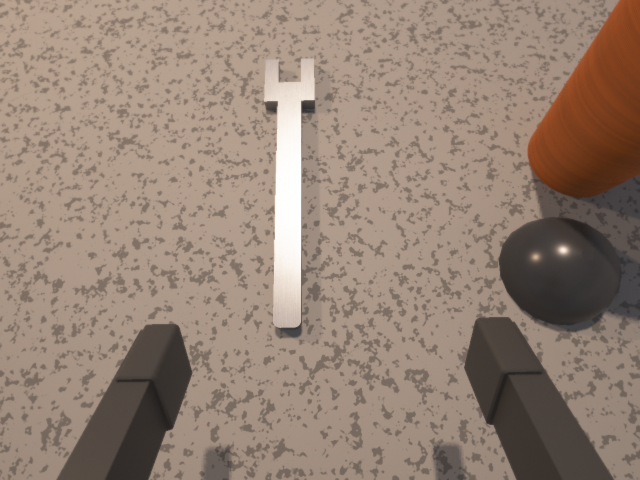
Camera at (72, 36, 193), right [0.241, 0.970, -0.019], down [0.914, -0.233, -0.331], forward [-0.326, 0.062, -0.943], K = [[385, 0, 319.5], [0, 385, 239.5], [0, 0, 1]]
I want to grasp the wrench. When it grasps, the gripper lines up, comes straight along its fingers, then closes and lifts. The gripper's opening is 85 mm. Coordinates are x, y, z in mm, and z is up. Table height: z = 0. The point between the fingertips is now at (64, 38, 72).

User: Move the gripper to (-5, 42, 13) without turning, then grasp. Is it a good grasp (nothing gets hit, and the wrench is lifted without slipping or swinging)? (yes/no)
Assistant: yes

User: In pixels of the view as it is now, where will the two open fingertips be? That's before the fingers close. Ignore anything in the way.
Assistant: (217, 217) and (384, 213)

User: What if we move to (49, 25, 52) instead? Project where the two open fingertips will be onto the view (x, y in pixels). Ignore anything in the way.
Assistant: (165, 320) and (399, 316)

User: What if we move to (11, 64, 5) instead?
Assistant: (268, 240) and (433, 236)

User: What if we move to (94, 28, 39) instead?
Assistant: (202, 445) and (440, 441)

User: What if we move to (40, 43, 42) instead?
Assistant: (218, 290) and (431, 286)

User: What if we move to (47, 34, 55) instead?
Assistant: (186, 306) and (423, 300)

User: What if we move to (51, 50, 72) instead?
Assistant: (220, 296) and (490, 291)

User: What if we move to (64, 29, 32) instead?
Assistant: (199, 361) and (412, 357)

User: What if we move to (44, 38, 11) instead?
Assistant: (226, 314) and (407, 311)
